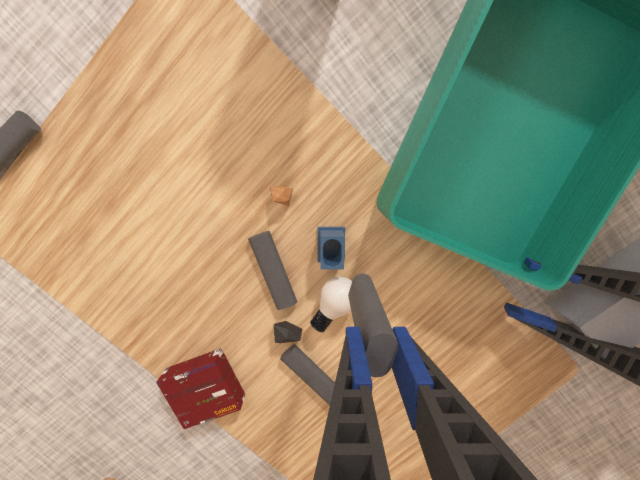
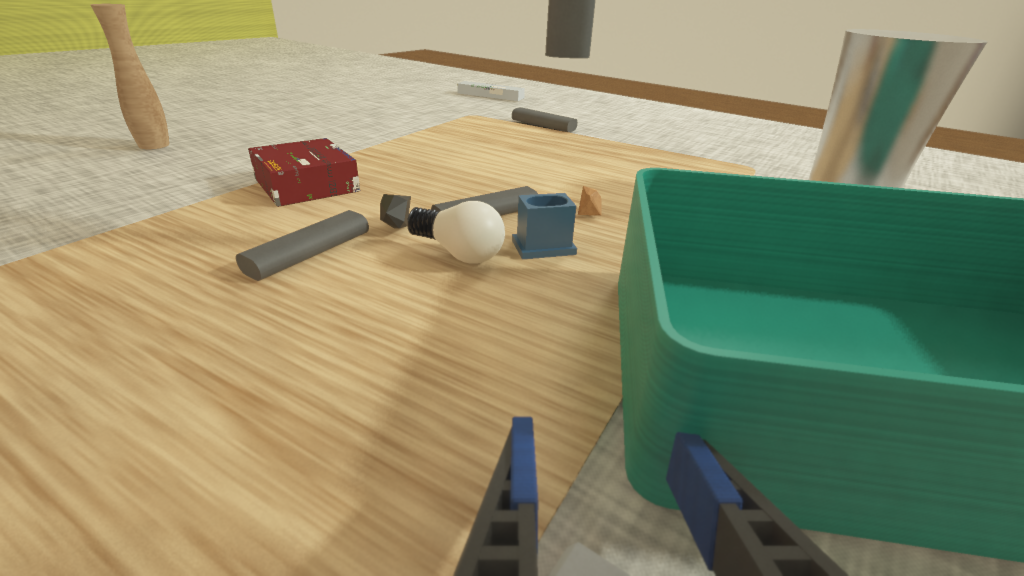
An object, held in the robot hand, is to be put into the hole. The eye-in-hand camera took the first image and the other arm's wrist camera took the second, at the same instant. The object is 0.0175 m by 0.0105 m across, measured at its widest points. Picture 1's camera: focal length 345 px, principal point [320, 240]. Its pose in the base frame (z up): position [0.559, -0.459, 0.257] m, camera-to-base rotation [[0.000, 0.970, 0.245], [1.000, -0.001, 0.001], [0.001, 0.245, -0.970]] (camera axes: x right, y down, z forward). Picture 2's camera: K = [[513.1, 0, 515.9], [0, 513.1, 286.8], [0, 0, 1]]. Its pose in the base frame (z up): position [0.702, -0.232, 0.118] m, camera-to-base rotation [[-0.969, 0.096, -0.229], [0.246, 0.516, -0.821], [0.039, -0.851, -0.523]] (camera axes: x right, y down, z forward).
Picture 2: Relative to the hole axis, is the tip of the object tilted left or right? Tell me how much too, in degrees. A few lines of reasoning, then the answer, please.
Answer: Tip at [567, 56]
10 mm back along its center line: [569, 27]
If it were straight, that would be at [569, 27]
The difference has a component of 0.0 px right
At about 2.62 px/mm, that's 0.0 / 2.62 = 0.0 mm
Its tail end leans asin(0.0 / 10) = 0° that way
Answer: 0°
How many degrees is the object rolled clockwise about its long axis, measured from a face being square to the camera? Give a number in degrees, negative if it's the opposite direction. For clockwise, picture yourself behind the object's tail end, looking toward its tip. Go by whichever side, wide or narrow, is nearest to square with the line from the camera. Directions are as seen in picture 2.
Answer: -5
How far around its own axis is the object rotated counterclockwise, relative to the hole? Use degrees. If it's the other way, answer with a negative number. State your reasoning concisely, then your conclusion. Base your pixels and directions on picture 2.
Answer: Across its tip, its midline runs from [545, 55] to [589, 57]
Matched to the hole, that would run from [546, 56] to [587, 56]
So it's rolled about 15° clockwise
Answer: -15
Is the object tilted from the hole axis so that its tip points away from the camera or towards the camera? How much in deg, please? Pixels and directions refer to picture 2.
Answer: 0°
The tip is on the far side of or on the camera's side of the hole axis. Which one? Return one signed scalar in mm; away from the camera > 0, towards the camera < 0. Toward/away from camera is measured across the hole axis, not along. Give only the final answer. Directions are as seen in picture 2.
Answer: -11.5
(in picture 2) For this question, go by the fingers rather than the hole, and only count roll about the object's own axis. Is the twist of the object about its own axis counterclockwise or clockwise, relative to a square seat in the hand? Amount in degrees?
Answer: Clockwise, 15°
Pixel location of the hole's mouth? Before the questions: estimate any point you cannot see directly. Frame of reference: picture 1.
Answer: [332, 253]
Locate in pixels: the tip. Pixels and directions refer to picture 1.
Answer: [360, 289]
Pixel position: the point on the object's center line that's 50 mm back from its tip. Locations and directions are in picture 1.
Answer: [375, 340]
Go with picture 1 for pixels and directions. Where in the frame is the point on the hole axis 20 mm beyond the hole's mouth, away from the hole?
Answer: [333, 262]
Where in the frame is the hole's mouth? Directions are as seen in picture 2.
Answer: [547, 200]
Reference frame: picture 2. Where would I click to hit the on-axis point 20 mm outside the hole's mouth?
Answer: [550, 159]
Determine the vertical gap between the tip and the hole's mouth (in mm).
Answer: 65.1 mm
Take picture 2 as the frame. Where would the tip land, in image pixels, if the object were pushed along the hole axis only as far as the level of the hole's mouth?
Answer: [554, 210]
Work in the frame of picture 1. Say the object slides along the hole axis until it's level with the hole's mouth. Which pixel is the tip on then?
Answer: [349, 253]
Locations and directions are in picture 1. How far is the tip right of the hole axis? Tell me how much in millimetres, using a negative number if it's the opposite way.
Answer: +11.8
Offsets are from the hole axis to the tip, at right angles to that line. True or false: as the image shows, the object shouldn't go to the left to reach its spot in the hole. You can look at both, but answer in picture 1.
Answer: False
